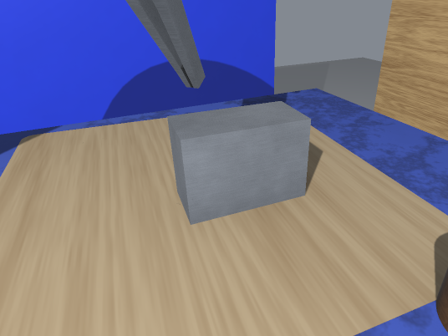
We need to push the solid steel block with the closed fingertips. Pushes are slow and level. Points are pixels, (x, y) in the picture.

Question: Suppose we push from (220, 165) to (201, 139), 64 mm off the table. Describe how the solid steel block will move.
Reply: It slides, and turns clockwise by about 30° (seen from above).
